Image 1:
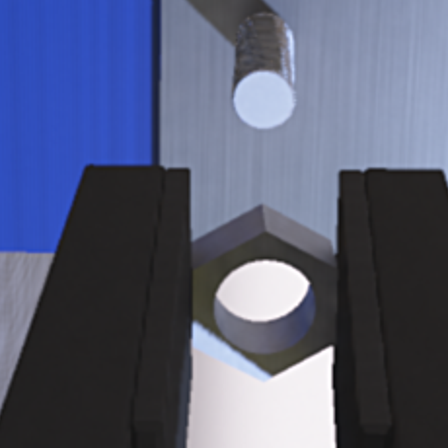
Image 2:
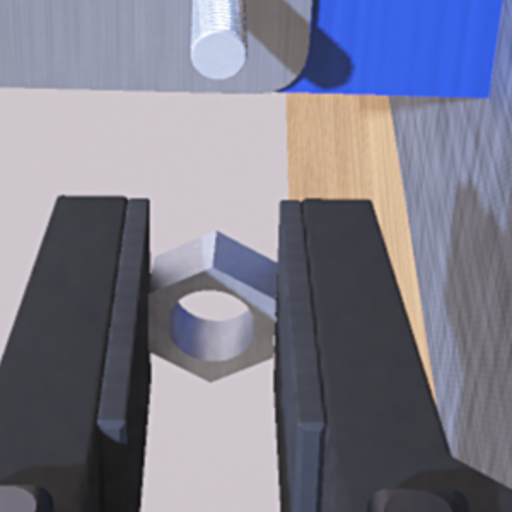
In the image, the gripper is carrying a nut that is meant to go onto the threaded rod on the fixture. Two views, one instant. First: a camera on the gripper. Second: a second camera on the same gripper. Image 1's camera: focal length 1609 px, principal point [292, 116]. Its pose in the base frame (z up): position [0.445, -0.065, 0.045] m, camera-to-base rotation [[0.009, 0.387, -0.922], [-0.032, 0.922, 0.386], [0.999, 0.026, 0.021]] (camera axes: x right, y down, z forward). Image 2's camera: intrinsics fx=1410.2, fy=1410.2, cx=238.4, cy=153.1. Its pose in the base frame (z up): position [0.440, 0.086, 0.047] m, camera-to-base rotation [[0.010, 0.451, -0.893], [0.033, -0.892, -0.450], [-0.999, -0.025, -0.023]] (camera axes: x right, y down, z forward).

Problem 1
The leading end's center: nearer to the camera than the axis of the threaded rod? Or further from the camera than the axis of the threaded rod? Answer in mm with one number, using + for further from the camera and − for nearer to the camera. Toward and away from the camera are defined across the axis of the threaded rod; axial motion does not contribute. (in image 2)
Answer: 0
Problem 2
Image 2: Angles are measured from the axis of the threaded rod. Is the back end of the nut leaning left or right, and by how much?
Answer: Left, 3°
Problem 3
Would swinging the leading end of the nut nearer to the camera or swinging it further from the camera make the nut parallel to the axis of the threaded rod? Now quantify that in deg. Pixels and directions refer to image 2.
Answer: 0°
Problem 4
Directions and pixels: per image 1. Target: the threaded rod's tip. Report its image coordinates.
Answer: [263, 99]
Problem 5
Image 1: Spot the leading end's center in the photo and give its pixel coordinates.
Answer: [261, 276]
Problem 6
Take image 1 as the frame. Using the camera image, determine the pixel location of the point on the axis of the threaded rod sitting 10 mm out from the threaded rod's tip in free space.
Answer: [262, 125]
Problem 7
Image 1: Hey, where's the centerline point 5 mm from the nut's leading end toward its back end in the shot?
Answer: [263, 299]
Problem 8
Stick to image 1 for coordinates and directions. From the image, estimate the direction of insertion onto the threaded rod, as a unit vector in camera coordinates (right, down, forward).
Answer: [-0.01, -0.31, 0.95]
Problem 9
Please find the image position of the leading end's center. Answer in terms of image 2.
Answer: [215, 286]
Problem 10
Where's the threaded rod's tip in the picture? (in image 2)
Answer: [219, 55]
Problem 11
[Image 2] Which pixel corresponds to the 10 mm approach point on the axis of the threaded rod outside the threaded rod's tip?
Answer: [218, 90]
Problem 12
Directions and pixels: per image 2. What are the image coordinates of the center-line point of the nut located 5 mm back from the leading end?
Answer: [212, 315]
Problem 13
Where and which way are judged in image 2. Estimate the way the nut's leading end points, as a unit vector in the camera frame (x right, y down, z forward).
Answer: [0.05, -0.51, 0.86]
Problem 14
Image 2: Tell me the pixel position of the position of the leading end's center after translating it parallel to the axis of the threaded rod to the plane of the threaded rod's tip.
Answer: [218, 54]
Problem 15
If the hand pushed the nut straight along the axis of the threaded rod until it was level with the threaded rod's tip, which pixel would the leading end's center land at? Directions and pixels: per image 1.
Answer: [264, 101]
